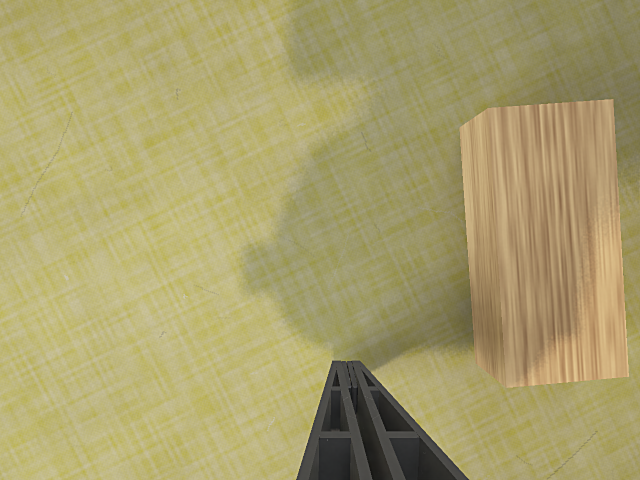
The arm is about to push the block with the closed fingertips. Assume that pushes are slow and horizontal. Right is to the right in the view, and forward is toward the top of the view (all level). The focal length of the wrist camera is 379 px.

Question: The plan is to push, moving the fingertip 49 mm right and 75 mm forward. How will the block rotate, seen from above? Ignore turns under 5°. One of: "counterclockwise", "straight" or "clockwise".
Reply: clockwise
